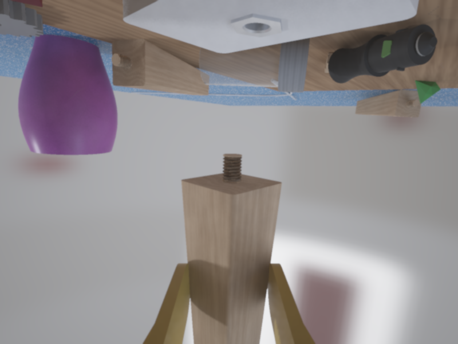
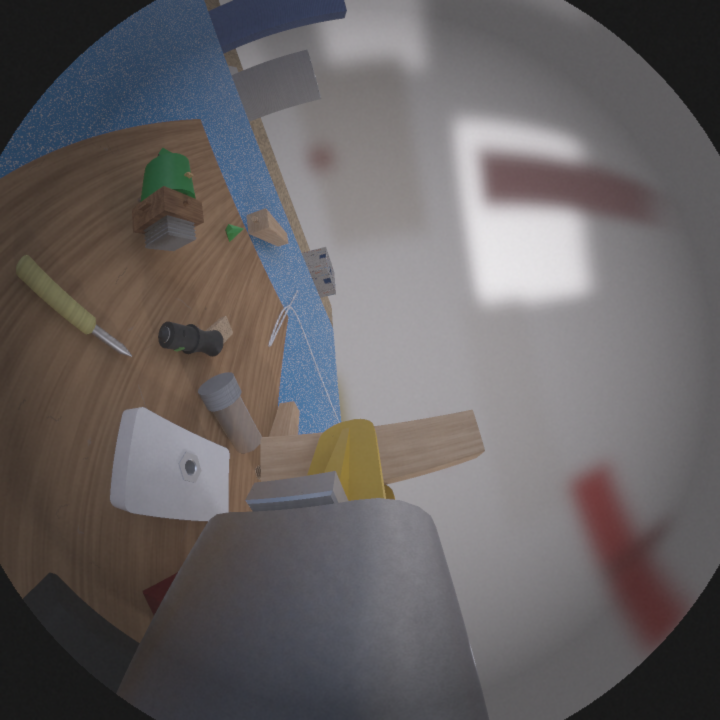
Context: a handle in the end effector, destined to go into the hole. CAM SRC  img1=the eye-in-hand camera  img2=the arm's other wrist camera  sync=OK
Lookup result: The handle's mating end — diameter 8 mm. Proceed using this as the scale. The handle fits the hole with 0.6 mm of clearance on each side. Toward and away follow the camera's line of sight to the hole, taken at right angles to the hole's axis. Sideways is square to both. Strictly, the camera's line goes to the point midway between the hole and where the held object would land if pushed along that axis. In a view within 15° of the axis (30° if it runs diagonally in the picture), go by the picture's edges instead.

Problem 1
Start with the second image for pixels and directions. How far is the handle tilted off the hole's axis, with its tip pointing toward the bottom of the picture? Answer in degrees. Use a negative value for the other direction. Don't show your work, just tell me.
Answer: 1
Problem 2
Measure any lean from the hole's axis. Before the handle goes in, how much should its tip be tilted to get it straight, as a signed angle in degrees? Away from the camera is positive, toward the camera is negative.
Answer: -2°
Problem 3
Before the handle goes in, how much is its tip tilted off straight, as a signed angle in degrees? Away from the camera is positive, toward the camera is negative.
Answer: +2°
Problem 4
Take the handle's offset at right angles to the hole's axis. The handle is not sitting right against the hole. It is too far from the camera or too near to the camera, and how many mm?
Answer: Too far from the camera, by 5.3 mm.
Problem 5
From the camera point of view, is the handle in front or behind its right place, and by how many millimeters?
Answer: Behind, 5.3 mm
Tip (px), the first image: (232, 154)
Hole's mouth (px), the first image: (256, 28)
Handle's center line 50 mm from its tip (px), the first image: (229, 269)
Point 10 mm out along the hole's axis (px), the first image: (254, 58)
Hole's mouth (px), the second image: (190, 467)
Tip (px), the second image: (258, 472)
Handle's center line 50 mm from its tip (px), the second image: (349, 462)
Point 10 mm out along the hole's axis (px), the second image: (202, 467)
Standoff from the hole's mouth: 46.1 mm
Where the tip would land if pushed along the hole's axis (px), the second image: (197, 472)
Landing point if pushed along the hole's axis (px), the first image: (241, 29)
